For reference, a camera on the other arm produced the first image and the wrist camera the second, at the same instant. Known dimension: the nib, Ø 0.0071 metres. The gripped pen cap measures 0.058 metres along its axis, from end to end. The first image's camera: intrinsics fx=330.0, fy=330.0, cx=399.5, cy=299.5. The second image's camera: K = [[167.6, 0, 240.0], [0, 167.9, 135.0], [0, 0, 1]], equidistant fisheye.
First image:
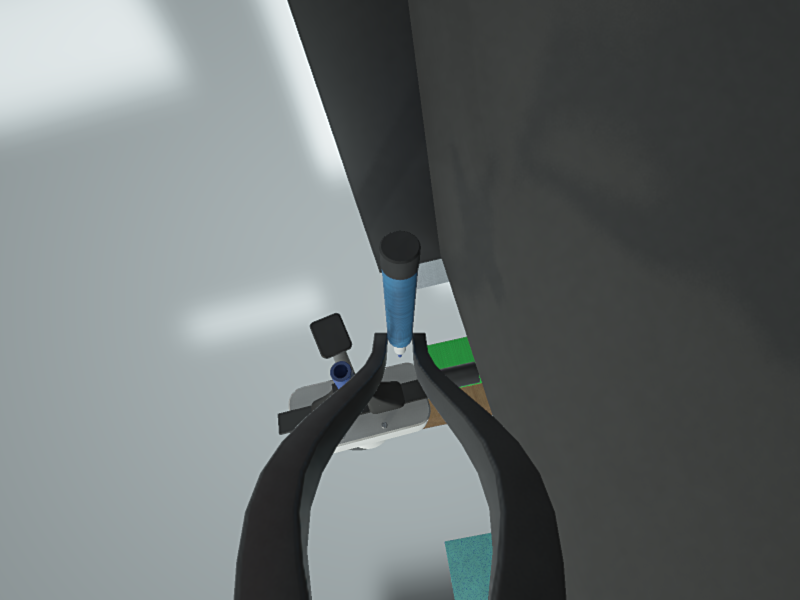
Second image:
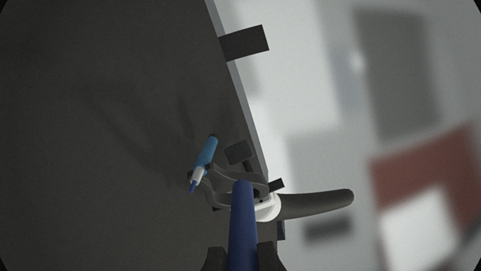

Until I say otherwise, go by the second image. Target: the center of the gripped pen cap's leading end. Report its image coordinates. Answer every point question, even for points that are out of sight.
(242, 187)
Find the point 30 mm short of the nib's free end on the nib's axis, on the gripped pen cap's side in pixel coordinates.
(176, 226)
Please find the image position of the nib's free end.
(190, 191)
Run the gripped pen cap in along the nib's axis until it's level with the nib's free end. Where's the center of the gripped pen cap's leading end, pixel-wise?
(242, 185)
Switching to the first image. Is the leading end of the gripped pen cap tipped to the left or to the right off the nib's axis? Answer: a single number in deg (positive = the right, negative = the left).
1
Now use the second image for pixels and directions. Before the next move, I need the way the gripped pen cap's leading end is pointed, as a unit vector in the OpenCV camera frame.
[0.00, -0.32, 0.95]
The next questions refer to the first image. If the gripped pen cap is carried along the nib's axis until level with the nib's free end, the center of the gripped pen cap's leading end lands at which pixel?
(339, 370)
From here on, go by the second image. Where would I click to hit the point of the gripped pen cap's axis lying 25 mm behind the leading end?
(242, 217)
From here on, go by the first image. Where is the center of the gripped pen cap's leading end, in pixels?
(340, 371)
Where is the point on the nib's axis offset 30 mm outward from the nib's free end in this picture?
(399, 371)
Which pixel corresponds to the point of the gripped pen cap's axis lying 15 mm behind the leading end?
(344, 378)
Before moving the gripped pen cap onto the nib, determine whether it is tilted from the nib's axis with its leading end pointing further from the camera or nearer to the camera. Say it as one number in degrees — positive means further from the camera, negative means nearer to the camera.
-1
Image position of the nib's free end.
(399, 355)
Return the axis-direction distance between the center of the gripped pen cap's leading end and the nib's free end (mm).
2.3
